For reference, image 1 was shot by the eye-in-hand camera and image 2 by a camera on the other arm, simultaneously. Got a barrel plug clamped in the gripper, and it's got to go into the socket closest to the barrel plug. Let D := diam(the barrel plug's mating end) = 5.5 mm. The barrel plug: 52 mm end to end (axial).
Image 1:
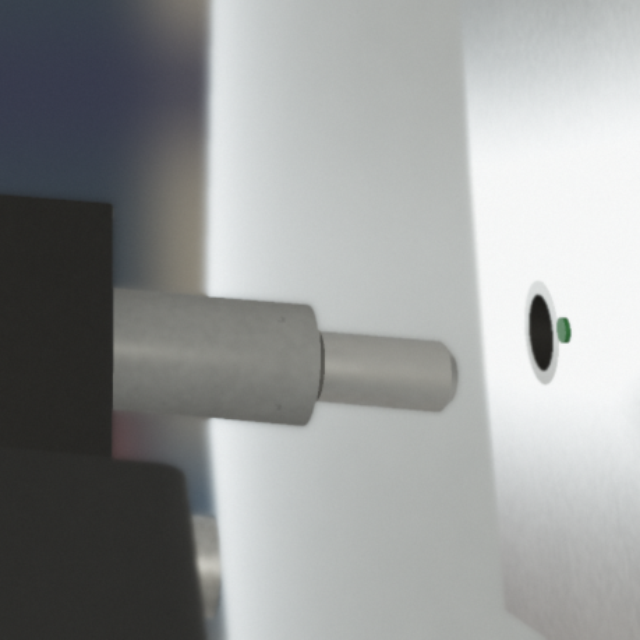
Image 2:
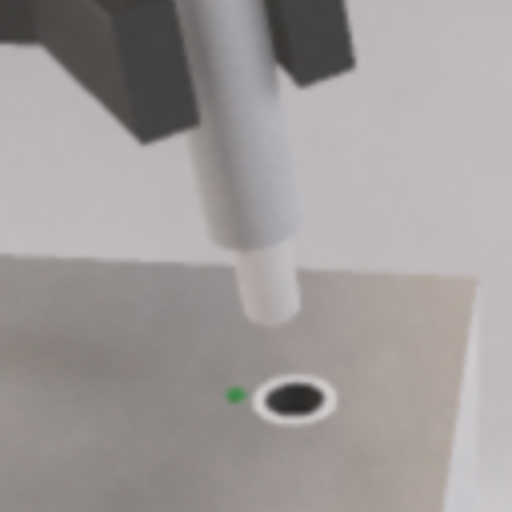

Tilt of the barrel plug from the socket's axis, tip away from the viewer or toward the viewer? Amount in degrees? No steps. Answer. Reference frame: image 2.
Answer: 3° away

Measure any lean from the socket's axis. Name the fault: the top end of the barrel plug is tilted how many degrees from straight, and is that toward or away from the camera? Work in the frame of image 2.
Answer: 3 degrees toward the camera

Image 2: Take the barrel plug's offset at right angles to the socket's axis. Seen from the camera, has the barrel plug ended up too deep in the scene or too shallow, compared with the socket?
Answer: Too deep

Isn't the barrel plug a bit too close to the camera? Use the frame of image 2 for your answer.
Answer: No

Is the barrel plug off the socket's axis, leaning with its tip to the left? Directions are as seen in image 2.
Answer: No

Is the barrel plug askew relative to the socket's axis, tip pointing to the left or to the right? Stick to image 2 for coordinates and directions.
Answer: Right

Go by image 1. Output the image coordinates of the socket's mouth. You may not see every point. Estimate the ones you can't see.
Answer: (541, 332)

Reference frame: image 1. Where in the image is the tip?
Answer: (449, 377)

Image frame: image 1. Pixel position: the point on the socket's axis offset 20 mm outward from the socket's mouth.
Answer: (279, 332)

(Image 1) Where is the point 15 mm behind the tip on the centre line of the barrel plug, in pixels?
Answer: (252, 360)

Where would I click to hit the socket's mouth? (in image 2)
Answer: (294, 399)

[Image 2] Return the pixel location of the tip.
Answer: (274, 313)

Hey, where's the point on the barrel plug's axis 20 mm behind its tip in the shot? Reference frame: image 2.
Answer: (238, 142)

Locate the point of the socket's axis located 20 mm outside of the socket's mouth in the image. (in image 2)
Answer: (286, 224)

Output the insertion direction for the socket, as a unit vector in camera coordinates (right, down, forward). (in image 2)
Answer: [-0.01, 0.85, 0.52]

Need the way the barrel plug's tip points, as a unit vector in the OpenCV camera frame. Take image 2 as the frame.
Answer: [0.11, 0.81, 0.58]

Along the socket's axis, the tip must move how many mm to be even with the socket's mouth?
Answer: 7.6 mm

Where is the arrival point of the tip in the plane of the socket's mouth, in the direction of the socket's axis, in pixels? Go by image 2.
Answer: (277, 378)

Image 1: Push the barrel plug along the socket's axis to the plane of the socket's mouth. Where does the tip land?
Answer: (554, 378)

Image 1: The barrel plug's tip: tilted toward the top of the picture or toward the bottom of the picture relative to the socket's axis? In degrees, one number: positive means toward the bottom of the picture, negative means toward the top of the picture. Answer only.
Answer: 5

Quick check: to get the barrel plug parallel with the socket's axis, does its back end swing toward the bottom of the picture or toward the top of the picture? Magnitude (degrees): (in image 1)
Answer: 5° down
